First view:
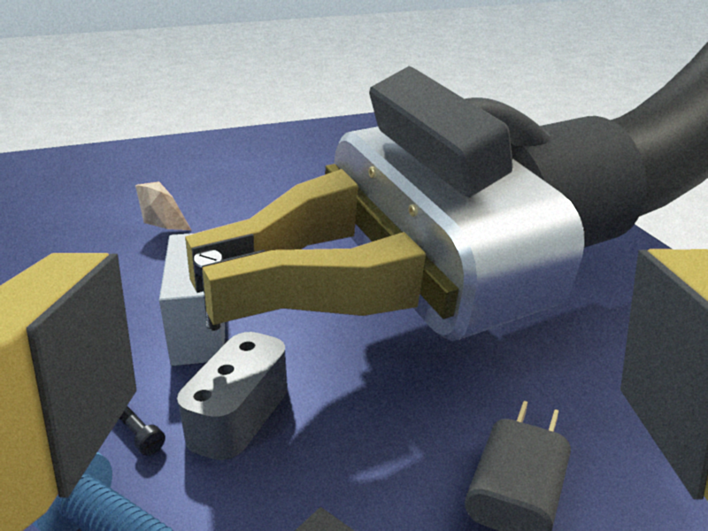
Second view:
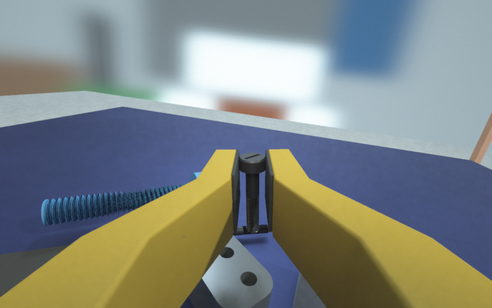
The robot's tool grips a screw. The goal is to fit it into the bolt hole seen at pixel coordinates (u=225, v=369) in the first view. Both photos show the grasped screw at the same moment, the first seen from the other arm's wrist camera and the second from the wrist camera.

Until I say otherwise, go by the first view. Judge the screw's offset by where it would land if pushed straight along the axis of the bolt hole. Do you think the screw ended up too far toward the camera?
No
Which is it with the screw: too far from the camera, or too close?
Too far from the camera, 10.6 mm.
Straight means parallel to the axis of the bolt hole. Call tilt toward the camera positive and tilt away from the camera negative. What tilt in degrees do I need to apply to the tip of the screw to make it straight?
+7°
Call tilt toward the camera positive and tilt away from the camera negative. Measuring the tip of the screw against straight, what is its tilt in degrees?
-7°
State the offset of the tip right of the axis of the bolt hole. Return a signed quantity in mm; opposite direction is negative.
-2.6
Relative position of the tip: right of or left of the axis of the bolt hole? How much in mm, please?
2.6 mm left
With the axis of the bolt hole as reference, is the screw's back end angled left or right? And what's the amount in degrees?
2° right
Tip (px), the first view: [214, 326]
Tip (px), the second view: [252, 229]
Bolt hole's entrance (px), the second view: [226, 252]
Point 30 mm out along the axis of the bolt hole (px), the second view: [232, 198]
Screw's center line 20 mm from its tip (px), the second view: [252, 190]
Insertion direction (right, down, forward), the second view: [-0.11, 0.94, 0.34]
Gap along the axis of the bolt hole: 15.2 mm
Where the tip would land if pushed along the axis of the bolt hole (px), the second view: [248, 255]
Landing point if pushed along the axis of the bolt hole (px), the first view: [217, 355]
